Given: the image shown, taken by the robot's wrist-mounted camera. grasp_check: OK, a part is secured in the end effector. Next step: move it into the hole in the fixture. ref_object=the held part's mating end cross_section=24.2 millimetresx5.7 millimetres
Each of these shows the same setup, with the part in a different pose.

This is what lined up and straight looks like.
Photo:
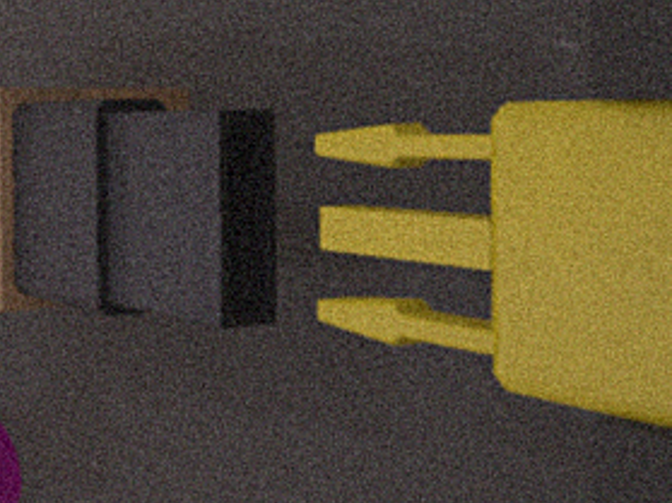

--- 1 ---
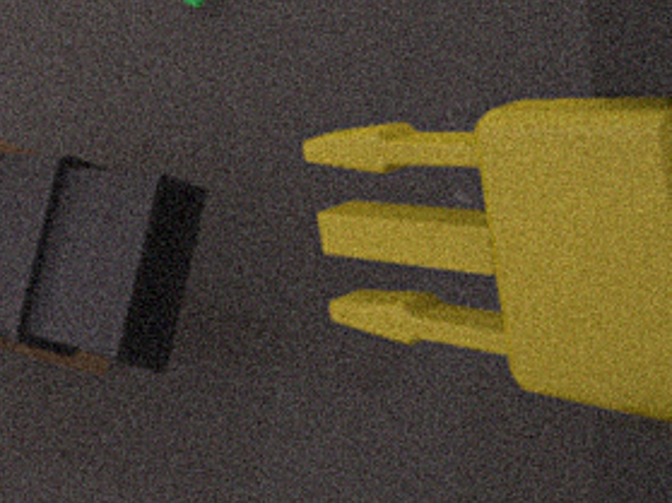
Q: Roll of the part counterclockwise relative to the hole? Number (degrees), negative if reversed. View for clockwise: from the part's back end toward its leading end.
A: +30
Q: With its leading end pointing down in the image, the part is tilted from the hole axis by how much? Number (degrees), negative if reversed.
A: 0
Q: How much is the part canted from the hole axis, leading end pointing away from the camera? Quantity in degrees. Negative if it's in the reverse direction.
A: 0
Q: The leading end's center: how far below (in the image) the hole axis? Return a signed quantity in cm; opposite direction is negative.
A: -0.92
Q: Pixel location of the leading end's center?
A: (334, 226)
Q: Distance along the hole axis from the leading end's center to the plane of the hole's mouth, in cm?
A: 2.66 cm

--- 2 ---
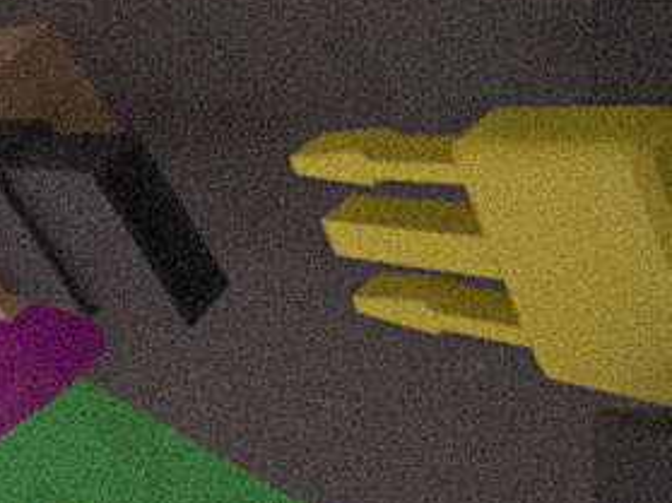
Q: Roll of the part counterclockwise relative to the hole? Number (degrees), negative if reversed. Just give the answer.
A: -8
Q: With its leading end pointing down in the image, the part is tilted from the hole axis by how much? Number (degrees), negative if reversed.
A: -1
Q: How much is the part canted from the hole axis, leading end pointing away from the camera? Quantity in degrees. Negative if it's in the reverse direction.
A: +2
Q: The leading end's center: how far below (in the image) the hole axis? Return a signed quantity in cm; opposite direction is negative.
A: -0.34
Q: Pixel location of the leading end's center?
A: (340, 224)
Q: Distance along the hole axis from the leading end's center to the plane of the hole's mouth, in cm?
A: 2.17 cm

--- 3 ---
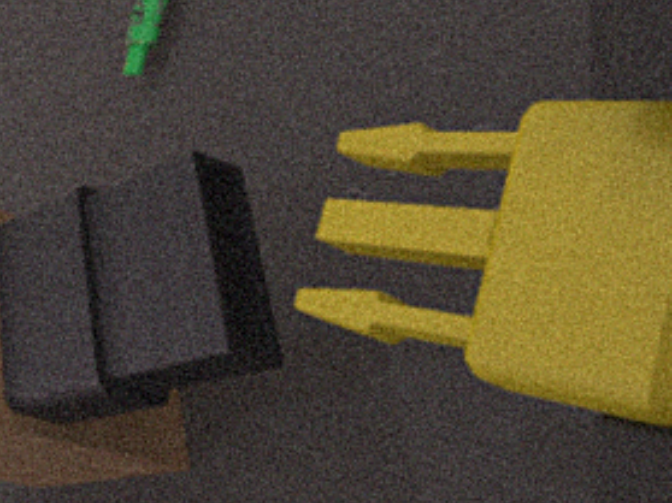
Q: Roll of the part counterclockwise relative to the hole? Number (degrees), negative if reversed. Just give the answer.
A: -4
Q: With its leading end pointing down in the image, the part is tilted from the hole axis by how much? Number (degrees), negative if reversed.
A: -22
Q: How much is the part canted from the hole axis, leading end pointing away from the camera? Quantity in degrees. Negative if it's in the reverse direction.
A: +11
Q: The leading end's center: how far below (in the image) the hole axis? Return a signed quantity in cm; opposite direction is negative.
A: +0.04
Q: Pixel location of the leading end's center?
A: (334, 225)
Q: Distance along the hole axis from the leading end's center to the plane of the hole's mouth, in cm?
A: 1.38 cm

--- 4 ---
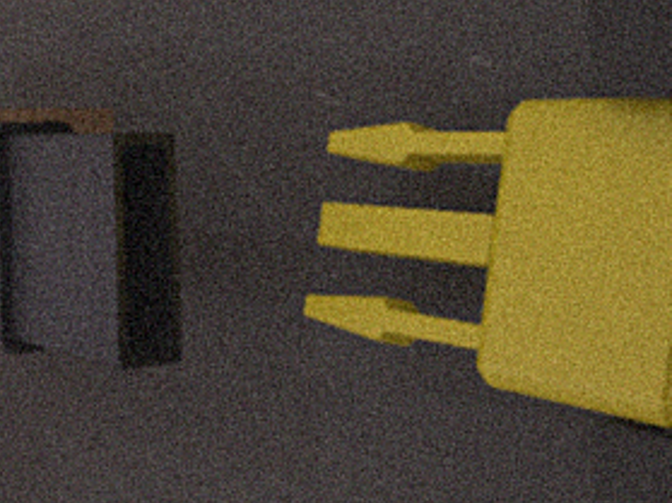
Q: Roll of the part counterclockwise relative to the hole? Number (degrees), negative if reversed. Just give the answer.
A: -12
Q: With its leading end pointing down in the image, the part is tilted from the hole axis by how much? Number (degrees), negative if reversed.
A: -1
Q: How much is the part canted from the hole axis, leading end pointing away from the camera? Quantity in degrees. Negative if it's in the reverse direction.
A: 0
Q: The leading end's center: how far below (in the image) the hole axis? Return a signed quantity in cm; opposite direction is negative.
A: -0.49
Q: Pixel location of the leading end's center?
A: (334, 226)
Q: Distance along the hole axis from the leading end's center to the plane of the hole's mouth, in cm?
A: 0.90 cm

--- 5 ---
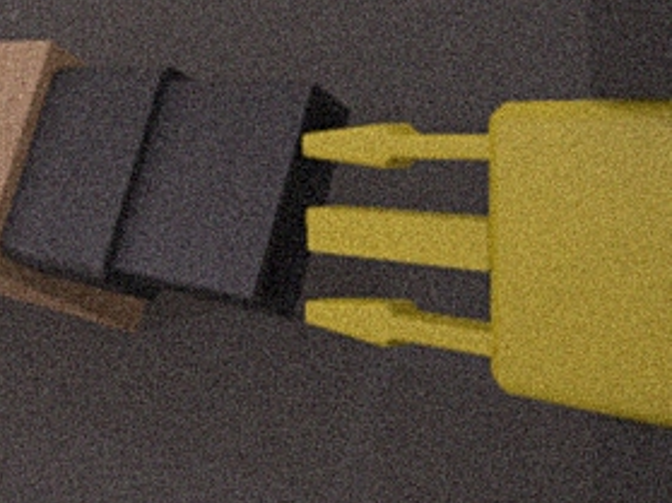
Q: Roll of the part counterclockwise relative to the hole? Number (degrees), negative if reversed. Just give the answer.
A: +22
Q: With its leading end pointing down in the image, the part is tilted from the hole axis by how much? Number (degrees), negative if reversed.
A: +3
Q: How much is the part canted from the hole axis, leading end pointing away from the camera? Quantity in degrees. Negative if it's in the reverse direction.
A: +4
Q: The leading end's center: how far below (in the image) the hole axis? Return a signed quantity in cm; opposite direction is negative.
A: +0.28
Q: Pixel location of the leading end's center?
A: (320, 227)
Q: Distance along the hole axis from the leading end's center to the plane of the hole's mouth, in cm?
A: 0.45 cm

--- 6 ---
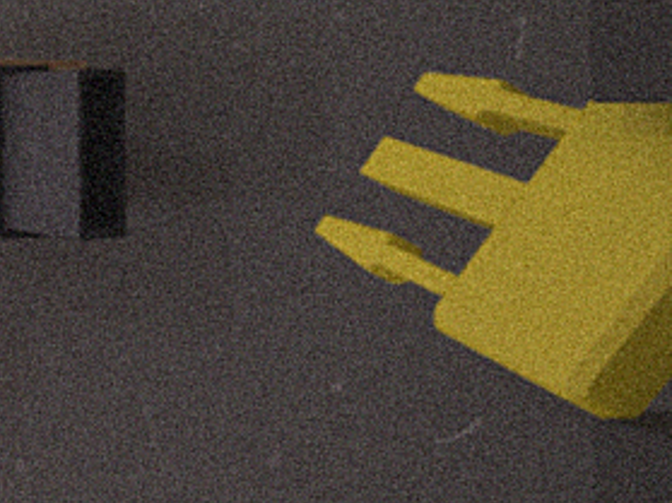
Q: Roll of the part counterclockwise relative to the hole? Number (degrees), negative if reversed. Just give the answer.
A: -24
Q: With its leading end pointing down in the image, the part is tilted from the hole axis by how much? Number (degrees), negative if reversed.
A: -16
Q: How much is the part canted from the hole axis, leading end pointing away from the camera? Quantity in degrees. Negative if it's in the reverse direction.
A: +13
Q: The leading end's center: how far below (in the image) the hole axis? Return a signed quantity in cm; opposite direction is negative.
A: 0.00
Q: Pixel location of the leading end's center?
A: (386, 162)
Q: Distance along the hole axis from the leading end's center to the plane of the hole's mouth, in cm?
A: 4.50 cm
